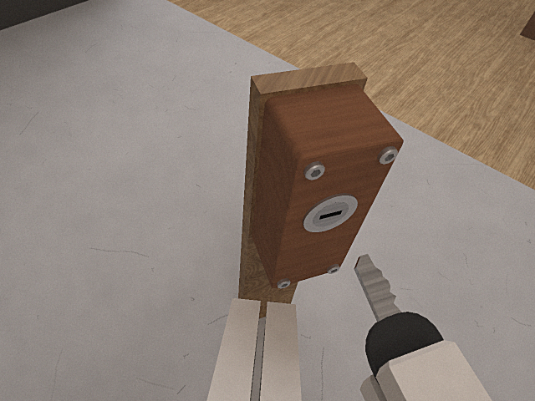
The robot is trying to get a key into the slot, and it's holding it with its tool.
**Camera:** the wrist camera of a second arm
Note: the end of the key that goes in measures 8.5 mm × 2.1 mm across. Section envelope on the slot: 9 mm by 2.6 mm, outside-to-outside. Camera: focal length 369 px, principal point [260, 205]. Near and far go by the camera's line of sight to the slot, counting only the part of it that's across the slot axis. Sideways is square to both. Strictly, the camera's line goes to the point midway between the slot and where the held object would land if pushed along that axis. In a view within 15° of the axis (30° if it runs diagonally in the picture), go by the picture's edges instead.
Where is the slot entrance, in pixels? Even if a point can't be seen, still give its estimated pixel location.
[330, 214]

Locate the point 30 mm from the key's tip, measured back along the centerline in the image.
[407, 352]

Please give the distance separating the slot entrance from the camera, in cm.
13.9 cm

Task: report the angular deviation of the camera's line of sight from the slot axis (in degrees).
62 degrees

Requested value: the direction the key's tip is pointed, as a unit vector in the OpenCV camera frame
[-0.31, -0.86, 0.41]

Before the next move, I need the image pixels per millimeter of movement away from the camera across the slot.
1.3

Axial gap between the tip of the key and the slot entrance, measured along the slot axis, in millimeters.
22.7 mm

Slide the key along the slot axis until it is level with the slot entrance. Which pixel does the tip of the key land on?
[332, 201]

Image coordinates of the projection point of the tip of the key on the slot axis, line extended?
[359, 267]

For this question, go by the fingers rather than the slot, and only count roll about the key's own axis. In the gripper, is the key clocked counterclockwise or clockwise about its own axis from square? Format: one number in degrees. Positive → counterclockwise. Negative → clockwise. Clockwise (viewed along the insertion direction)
0

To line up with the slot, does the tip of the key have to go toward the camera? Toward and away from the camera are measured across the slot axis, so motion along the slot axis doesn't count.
No

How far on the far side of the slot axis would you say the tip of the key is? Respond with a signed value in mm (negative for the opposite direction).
-8.2

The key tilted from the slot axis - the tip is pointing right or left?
Right

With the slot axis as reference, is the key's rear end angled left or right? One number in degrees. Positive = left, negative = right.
5

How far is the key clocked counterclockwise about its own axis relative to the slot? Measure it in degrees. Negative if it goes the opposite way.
0

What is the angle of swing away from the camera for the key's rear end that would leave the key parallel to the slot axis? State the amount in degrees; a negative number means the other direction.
-9
